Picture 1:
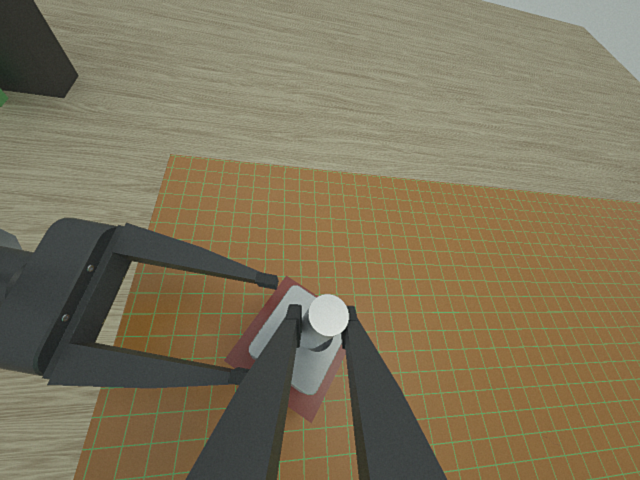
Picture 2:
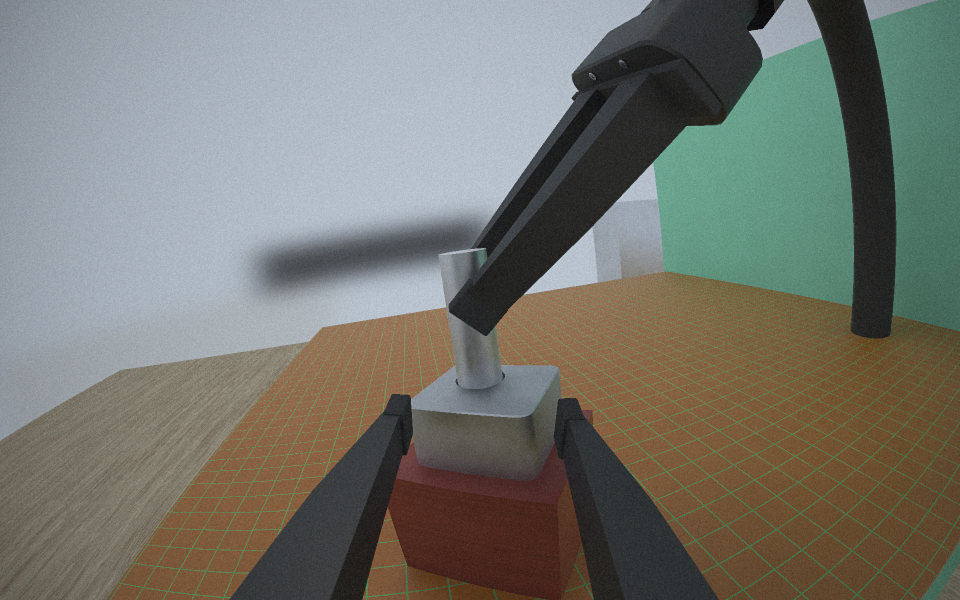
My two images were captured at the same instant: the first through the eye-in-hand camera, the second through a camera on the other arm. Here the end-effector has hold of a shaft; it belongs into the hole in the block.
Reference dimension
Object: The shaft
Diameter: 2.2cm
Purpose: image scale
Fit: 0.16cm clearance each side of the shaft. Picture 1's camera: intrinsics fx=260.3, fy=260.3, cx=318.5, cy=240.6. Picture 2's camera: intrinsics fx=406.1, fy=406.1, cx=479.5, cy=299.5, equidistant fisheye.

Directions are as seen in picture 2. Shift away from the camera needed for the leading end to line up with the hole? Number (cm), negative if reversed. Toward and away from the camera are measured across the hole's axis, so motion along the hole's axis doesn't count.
0.6

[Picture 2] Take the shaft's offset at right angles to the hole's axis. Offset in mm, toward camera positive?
6 mm

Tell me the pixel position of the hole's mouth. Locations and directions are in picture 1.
[317, 333]

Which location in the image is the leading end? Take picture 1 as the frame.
[310, 332]

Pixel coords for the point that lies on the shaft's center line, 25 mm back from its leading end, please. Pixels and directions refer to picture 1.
[316, 326]

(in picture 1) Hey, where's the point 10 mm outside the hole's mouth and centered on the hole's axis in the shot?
[319, 331]

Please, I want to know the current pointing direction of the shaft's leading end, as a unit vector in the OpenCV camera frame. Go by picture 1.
[-0.19, 0.46, 0.87]

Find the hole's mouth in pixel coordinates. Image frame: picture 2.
[480, 378]

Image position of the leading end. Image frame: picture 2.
[480, 380]

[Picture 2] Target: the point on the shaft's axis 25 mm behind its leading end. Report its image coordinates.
[473, 331]

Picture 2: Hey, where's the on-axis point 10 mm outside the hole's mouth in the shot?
[477, 359]

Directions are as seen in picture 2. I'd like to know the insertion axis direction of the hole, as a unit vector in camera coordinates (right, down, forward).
[0.13, 0.98, 0.18]

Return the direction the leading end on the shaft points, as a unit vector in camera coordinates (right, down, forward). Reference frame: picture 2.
[0.13, 0.98, 0.18]

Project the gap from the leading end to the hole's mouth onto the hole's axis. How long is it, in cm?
0.1 cm

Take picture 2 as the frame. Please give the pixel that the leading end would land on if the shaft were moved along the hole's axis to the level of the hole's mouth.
[480, 382]

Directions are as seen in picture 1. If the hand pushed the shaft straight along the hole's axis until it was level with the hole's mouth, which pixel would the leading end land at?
[309, 333]

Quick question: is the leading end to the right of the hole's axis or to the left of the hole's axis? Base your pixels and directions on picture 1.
left

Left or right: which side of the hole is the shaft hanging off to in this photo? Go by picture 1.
left
